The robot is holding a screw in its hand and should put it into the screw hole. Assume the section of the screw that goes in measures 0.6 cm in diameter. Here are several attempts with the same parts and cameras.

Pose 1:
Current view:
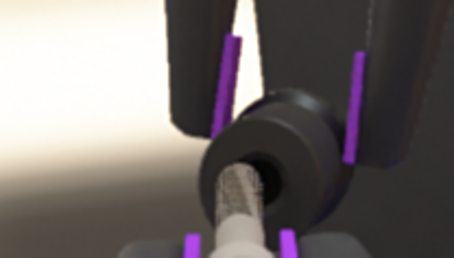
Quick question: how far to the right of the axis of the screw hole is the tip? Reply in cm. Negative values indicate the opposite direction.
-0.3
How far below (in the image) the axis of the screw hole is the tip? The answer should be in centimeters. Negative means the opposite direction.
0.0
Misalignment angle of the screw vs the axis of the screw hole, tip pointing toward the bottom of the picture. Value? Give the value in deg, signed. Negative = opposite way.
-12

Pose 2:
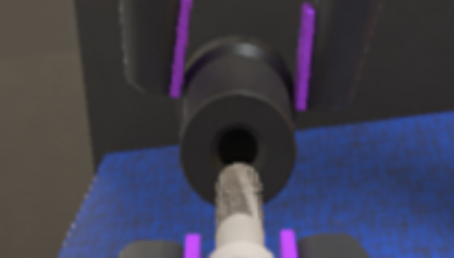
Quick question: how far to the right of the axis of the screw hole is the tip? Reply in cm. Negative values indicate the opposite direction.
0.0
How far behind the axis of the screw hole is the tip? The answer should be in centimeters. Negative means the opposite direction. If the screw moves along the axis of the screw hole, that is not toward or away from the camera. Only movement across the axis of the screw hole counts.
0.0
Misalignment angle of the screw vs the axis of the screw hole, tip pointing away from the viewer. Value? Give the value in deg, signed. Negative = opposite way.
0

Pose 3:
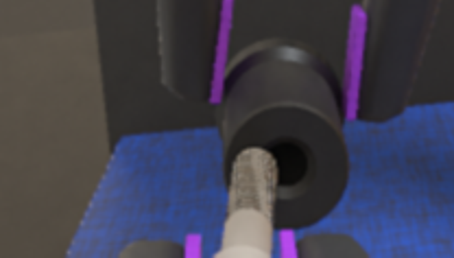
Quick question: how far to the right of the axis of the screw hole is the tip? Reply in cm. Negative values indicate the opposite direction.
-0.4
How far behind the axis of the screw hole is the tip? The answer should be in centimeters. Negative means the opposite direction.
0.0
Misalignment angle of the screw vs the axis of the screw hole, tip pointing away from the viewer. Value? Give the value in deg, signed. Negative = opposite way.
-4

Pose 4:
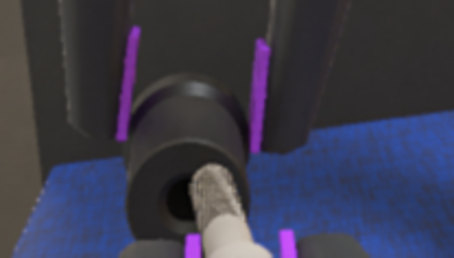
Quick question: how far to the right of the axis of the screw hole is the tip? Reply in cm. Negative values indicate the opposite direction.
0.3
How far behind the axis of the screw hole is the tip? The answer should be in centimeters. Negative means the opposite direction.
-0.4

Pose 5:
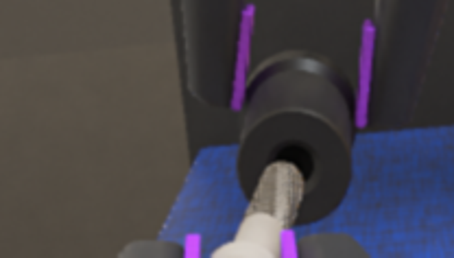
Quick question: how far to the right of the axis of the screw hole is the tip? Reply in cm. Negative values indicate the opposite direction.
-0.1
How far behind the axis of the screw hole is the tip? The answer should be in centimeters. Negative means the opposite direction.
-0.3
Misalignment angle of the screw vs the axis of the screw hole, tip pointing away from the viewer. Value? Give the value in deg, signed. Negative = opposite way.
-1

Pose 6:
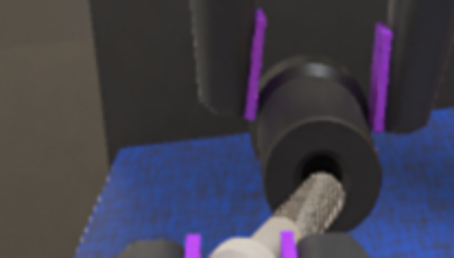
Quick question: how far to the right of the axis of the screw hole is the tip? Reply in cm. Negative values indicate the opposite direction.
0.0
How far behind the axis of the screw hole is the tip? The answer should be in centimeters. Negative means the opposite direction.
-0.2
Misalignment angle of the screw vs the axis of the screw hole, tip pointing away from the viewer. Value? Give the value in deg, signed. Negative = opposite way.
8

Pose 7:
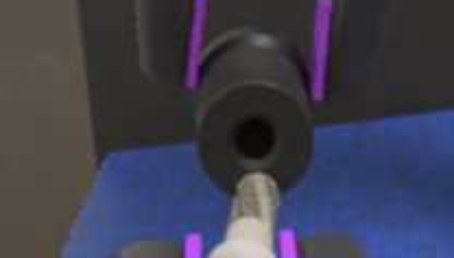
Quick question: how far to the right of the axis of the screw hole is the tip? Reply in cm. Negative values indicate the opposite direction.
0.0
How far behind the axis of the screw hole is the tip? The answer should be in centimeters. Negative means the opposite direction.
0.3
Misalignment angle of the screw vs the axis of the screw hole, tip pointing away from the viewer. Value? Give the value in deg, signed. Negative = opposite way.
3
